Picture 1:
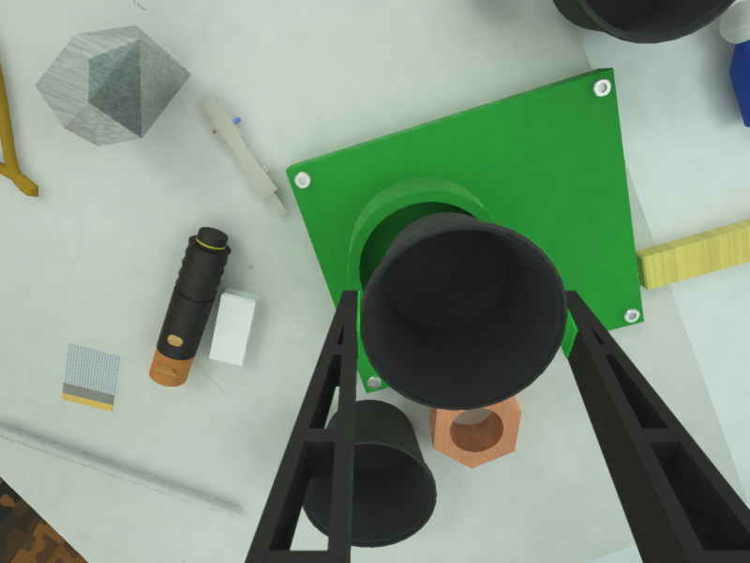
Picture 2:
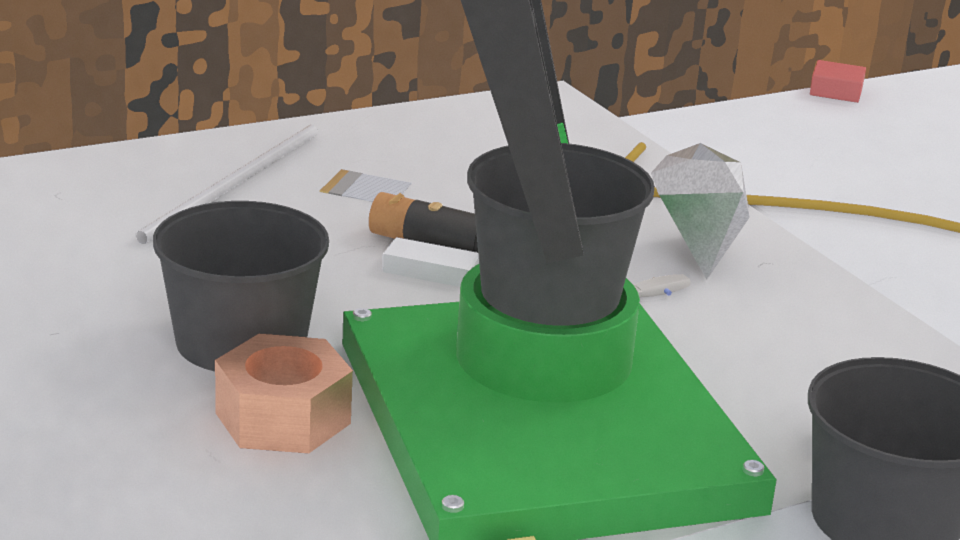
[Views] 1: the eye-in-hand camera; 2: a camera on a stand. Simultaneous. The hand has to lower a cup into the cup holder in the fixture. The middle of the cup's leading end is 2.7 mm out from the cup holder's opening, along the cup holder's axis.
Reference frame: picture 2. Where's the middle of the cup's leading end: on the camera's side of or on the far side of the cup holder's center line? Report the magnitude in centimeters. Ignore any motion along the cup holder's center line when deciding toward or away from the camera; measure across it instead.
0.6 cm to the camera's side

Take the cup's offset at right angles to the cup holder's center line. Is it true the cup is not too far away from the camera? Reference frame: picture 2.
Yes

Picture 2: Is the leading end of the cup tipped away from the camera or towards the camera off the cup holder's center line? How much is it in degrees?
0°
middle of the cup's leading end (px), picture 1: (445, 273)
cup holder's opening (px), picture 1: (428, 270)
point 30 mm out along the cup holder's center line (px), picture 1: (438, 303)
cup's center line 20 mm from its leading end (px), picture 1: (452, 295)
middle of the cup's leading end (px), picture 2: (550, 291)
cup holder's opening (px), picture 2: (550, 291)
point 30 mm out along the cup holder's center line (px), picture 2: (557, 209)
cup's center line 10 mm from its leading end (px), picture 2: (553, 264)
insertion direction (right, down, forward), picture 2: [-0.06, 0.89, 0.45]
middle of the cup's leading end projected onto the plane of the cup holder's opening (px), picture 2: (549, 299)
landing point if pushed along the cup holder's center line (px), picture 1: (444, 271)
